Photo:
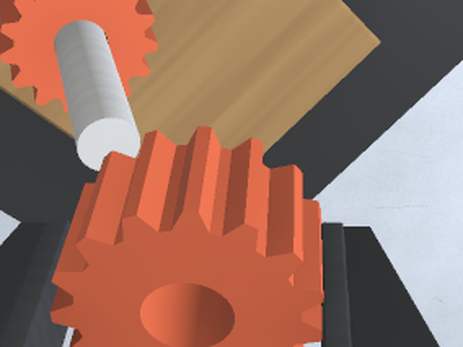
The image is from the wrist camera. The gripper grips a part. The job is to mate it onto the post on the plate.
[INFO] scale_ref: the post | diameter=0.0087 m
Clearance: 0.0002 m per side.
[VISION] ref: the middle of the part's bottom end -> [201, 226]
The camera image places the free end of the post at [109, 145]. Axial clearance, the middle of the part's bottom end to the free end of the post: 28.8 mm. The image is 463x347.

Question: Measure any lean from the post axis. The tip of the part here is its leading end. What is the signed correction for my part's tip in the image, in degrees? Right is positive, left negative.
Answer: -19°
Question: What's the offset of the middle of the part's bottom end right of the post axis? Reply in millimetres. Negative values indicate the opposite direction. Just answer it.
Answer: 7
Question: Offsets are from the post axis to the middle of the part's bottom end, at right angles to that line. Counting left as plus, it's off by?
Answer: -7 mm
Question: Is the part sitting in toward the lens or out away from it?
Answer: in
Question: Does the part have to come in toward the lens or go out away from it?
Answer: out
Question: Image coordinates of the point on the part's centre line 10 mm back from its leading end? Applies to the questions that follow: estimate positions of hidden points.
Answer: [191, 292]
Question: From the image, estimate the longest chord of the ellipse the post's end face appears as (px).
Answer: 64
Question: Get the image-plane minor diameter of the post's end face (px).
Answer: 53
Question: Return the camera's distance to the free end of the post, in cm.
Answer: 12.0 cm
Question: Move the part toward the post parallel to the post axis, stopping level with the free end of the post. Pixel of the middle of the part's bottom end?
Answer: [152, 101]
